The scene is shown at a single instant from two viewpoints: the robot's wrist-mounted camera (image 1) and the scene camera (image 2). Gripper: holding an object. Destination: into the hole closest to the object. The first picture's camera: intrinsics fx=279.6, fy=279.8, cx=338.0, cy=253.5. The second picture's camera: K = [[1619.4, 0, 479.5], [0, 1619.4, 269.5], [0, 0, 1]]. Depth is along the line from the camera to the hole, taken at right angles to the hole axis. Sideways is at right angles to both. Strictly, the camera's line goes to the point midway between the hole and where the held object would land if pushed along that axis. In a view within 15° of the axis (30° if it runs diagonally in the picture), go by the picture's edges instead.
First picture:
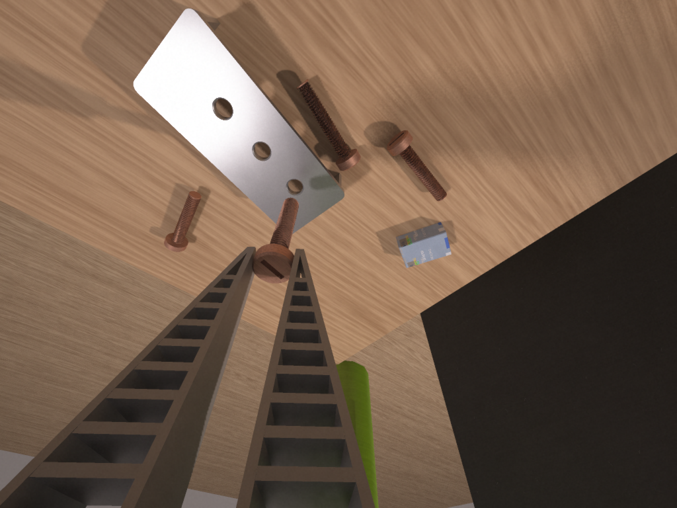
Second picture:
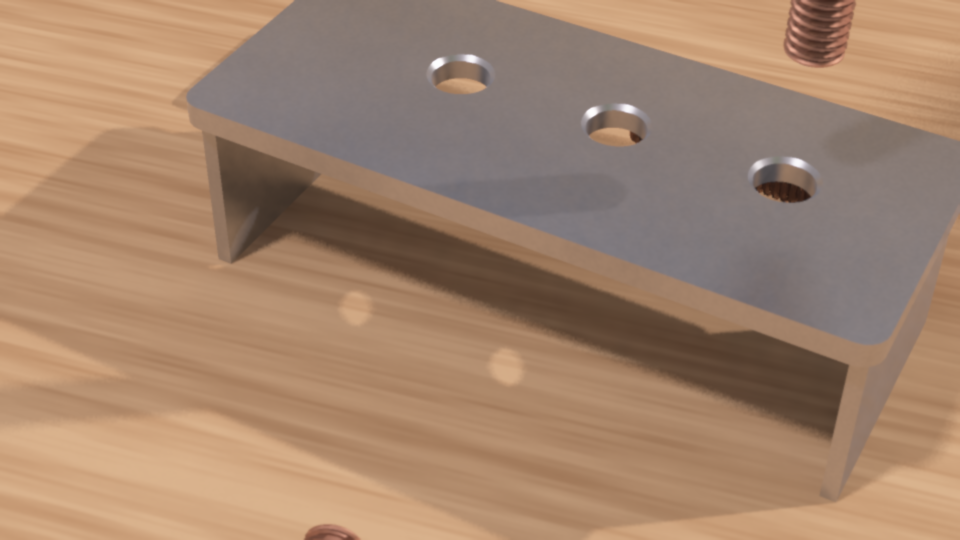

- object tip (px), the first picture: (291, 204)
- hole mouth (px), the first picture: (294, 187)
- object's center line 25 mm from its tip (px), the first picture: (285, 225)
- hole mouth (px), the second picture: (785, 179)
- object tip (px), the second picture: (813, 51)
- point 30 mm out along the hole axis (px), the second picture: (811, 28)
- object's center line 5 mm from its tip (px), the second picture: (818, 25)
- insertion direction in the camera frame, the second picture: [-0.01, 0.75, 0.67]
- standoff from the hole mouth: 25.4 mm
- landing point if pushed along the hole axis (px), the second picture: (791, 177)
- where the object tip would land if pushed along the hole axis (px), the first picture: (296, 187)

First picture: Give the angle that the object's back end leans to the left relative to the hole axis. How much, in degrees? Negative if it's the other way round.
-1

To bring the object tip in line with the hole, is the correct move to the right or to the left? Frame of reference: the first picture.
left

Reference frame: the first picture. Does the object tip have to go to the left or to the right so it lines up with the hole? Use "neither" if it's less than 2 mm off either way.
neither
